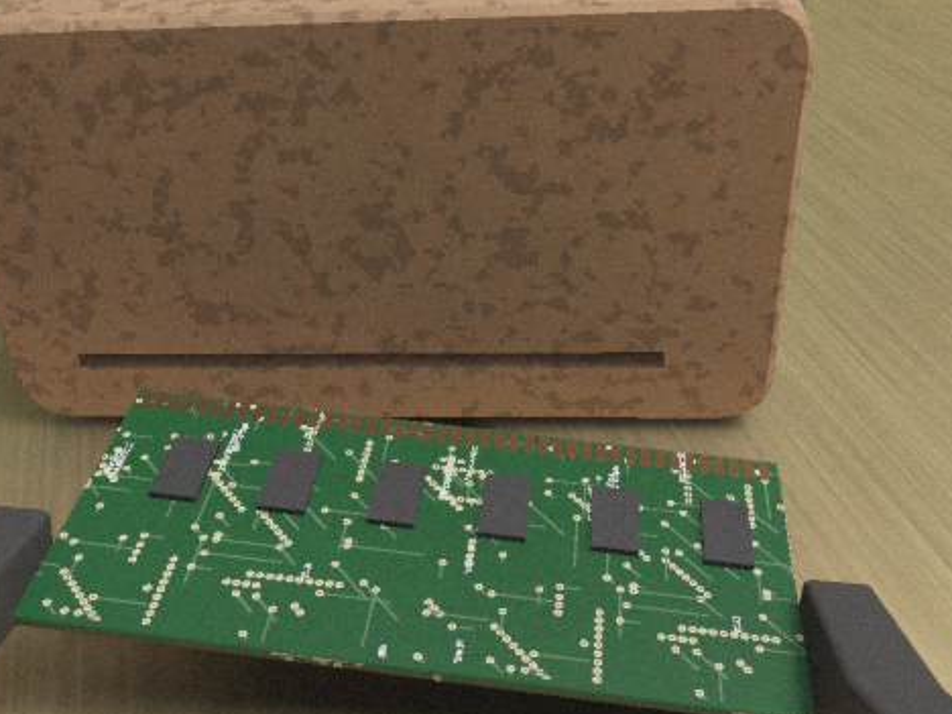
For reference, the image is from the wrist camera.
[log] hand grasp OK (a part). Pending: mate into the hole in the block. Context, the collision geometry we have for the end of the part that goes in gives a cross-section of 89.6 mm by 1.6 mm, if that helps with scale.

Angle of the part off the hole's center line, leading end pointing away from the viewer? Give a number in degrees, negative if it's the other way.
-1
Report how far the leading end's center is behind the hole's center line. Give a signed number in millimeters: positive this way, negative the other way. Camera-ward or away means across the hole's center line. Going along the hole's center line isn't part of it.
-4
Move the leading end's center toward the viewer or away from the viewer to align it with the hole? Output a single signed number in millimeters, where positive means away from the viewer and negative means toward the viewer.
4
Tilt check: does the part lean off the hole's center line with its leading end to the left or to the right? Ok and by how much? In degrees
Right, 2°
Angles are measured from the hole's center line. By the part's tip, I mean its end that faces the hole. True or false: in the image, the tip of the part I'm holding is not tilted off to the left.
True
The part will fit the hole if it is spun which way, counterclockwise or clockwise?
counterclockwise
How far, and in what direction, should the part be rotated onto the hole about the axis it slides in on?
6 degrees counterclockwise
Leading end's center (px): (452, 429)
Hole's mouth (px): (363, 361)
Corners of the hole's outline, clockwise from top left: (82, 354), (658, 352), (657, 368), (87, 369)
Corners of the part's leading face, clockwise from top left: (156, 390), (760, 460), (758, 468), (157, 399)
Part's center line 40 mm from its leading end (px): (406, 659)
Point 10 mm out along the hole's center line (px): (353, 401)
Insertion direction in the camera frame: [0.08, -0.60, 0.80]
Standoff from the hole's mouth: 17 mm
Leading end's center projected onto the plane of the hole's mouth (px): (461, 359)
